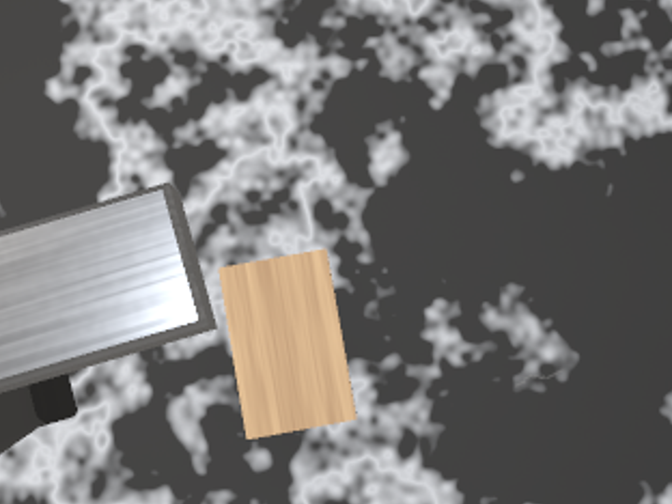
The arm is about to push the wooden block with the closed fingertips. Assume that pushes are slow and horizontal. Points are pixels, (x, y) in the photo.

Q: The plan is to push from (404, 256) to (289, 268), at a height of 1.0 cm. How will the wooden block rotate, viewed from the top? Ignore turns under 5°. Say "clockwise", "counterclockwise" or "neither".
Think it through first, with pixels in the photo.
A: In the photo, it goes mostly left.
The center of mass is at (289, 344).
The push's line passes above the center of mass.
Pushing left, above the center of mass, turns it counterclockwise.
Answer: counterclockwise
